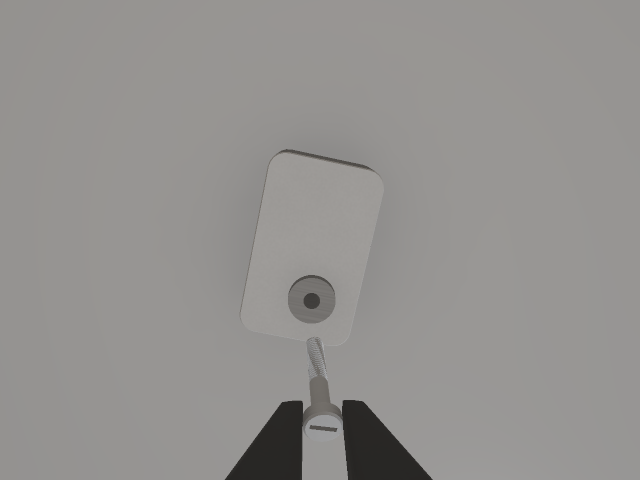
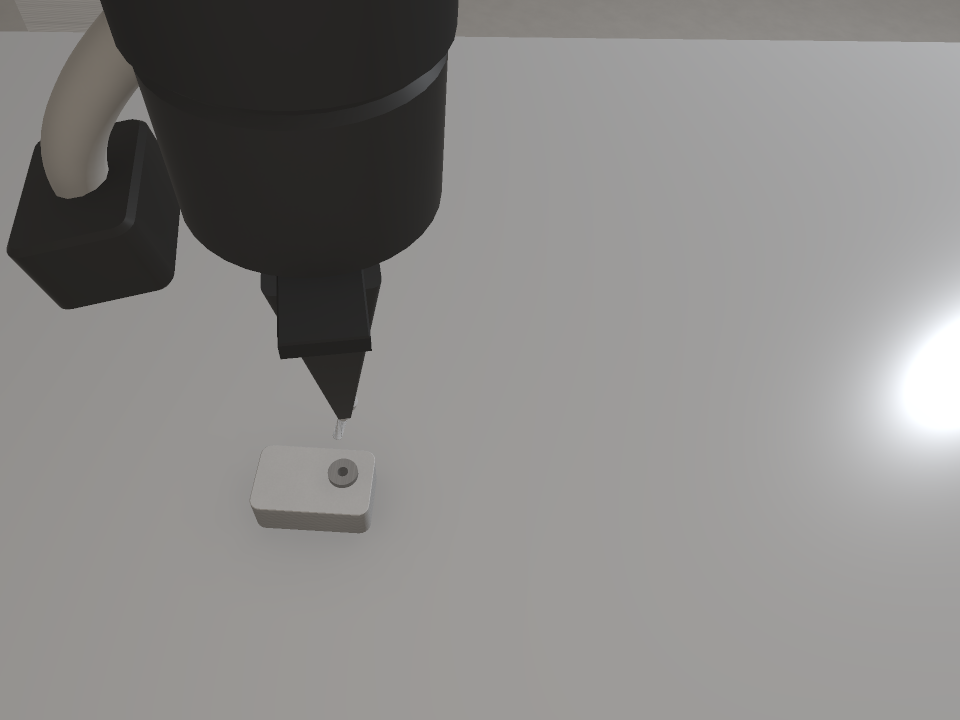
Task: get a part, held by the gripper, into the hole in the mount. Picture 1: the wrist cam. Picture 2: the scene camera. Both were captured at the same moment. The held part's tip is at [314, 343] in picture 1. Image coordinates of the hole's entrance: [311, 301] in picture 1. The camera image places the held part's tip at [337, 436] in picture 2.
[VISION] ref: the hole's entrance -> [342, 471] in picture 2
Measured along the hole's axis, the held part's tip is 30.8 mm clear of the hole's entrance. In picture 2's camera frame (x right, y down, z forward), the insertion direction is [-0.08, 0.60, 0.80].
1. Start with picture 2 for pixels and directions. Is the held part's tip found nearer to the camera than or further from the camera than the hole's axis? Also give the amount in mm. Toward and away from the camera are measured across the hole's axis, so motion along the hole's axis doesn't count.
0.4 mm further
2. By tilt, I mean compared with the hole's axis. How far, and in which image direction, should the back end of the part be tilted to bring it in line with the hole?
15° to the left
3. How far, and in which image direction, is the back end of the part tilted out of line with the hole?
15° to the right
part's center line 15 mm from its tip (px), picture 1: [319, 388]
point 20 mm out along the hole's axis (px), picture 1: [312, 326]
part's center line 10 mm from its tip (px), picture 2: [341, 422]
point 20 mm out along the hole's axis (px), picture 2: [339, 449]
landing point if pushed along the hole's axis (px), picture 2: [342, 470]
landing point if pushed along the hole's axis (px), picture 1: [313, 300]
